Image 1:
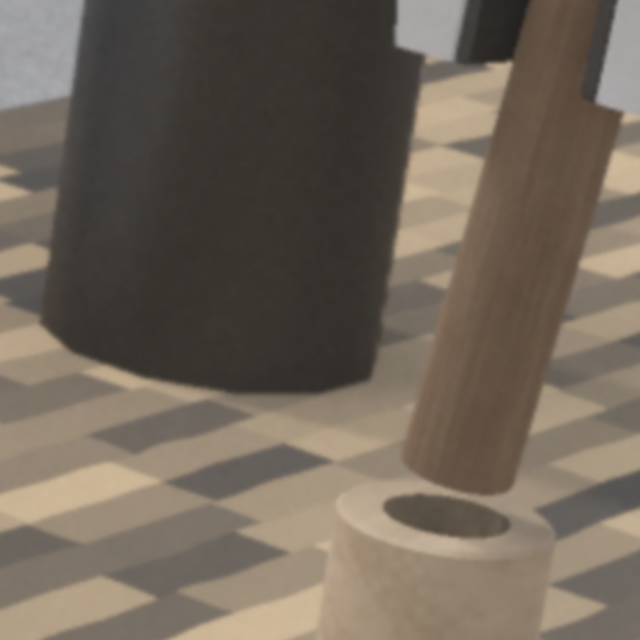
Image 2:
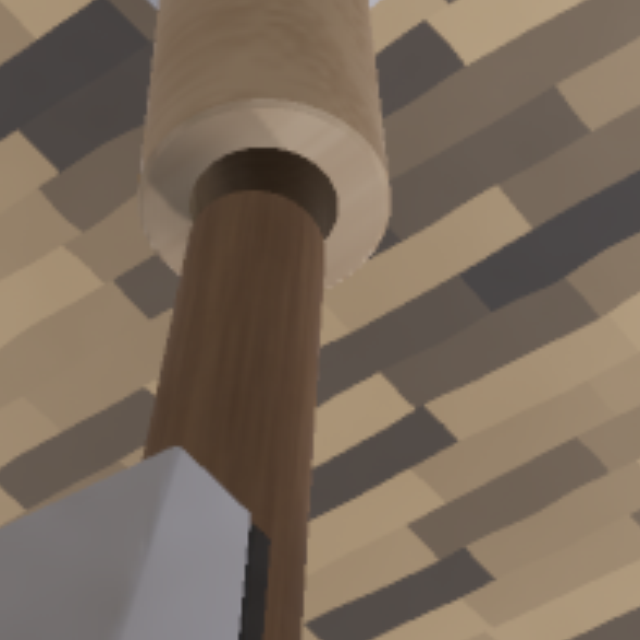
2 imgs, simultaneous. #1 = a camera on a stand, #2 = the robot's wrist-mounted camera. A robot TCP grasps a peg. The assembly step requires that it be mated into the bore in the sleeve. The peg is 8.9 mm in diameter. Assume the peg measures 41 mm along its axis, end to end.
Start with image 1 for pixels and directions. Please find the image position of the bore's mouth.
(446, 516)
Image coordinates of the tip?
(457, 468)
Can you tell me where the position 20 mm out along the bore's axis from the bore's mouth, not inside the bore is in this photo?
(486, 267)
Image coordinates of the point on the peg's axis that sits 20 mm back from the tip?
(526, 231)
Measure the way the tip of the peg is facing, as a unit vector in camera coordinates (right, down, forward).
[-0.21, 0.91, 0.37]
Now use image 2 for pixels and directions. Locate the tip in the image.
(256, 251)
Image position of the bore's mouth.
(263, 207)
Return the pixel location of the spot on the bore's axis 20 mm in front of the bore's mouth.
(263, 441)
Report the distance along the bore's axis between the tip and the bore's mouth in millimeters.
3.7 mm
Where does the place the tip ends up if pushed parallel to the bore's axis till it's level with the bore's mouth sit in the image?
(256, 214)
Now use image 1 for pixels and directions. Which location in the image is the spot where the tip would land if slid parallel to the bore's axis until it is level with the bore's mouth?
(450, 513)
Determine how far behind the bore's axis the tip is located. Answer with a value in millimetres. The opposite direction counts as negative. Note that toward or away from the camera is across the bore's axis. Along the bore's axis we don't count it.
0.7
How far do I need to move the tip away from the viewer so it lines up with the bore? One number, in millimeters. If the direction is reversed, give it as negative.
-0.7
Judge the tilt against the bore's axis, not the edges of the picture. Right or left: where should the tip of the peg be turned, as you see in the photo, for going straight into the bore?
right
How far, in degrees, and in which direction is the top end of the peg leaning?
6° to the right
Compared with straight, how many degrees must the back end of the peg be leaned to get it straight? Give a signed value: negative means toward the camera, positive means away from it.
+5°
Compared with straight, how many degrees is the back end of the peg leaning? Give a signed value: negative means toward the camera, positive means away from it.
-5°
